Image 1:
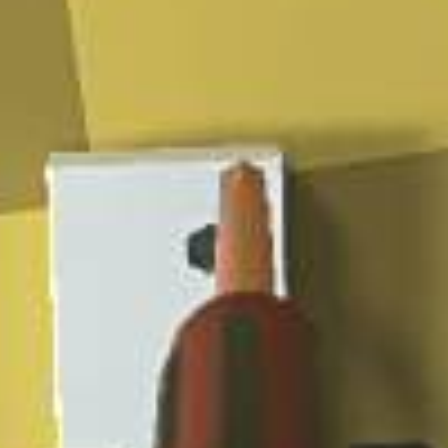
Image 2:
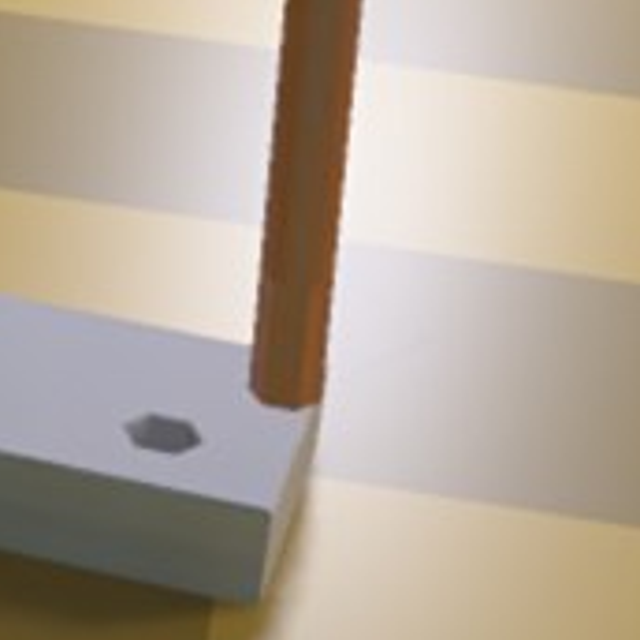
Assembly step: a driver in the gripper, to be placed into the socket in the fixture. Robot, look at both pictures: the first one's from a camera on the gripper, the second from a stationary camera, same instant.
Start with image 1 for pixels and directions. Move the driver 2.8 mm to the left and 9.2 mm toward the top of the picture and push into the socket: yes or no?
No. That move goes the wrong way. Swing the driver's back end 4 degrees to the right and 3 degrees toward the top of the picture, pivoting on its tip. Shift the driver 2.8 mm to the left and 9.2 mm toward the bottom of the picture. Then push it straight in.
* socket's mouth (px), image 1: [212, 250]
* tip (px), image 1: [242, 183]
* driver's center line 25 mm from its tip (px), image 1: [244, 254]
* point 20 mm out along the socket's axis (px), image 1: [223, 300]
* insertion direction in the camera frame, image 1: [-0.02, -0.16, 0.99]
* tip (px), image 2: [284, 398]
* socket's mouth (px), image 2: [162, 433]
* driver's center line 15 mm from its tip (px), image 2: [303, 207]
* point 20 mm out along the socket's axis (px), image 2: [193, 195]
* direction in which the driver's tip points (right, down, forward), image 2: [-0.04, 0.95, 0.32]
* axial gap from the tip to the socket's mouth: 6.7 mm
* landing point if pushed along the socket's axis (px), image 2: [272, 478]
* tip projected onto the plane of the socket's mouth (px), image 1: [238, 169]
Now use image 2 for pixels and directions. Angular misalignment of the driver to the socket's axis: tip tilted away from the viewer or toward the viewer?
toward
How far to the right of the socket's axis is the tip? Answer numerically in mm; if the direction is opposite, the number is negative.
8.7
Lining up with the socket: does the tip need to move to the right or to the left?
left
